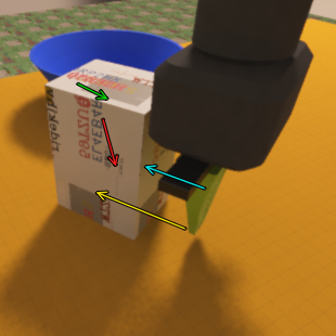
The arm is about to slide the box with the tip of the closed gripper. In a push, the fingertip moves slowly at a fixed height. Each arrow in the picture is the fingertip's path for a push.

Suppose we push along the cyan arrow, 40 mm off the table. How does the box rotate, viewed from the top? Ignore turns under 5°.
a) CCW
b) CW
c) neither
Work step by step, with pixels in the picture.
The push goes from (204, 188) to (146, 166).
In the picture, it goes mostly left.
The center of mass is at (114, 149). Projected to the push's height, it's at (114, 154).
The push's line passes through the center of mass.
Pushing left, through the center of mass, slides it with almost no turn.
Answer: c
